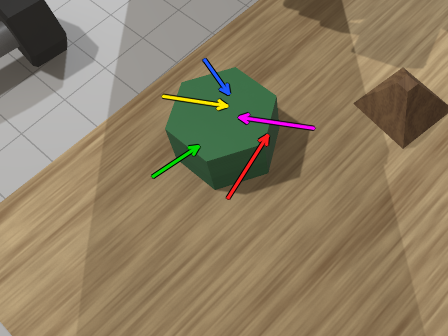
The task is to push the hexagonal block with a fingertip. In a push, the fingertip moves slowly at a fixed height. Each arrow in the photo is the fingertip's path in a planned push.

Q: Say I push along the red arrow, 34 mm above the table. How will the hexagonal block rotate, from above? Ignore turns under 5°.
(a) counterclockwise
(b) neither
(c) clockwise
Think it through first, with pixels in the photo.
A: The push goes from (228, 197) to (267, 135).
In the photo, it goes mostly up.
The center of mass is at (225, 128). Projected to the push's height, it's at (223, 119).
The push's line passes right of the center of mass.
Pushing up, right of the center of mass, turns it counterclockwise.
Answer: a
